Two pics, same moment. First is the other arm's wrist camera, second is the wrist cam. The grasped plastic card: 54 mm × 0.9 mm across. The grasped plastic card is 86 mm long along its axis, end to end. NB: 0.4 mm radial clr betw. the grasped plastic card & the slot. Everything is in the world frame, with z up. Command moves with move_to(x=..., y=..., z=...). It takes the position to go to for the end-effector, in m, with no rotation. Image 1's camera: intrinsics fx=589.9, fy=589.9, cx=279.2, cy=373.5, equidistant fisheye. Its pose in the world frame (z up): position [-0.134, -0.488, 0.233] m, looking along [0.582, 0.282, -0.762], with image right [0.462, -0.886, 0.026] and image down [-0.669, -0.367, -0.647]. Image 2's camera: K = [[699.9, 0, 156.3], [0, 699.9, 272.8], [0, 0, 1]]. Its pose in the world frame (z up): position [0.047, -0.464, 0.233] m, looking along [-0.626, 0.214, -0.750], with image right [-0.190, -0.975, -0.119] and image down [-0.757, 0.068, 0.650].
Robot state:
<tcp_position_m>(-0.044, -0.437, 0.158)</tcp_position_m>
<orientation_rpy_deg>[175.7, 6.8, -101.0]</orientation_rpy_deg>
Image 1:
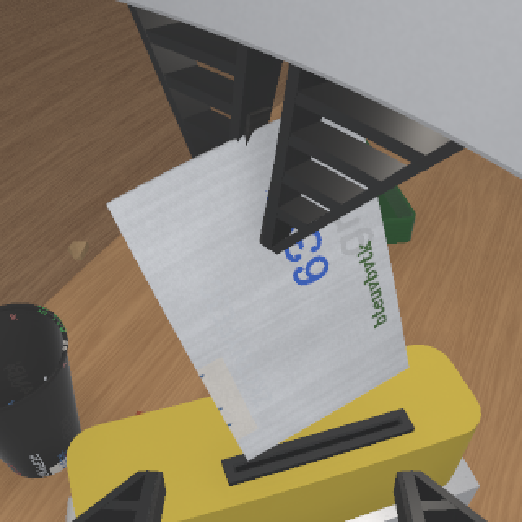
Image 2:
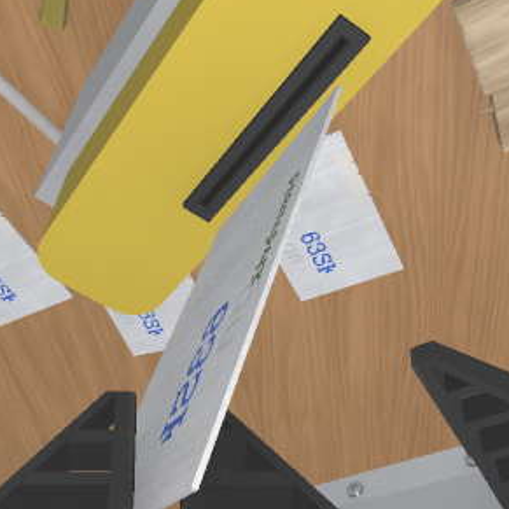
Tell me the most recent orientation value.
[175.7, 6.8, -101.0]
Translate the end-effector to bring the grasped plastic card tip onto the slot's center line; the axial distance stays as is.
move_to(x=-0.044, y=-0.436, z=0.158)
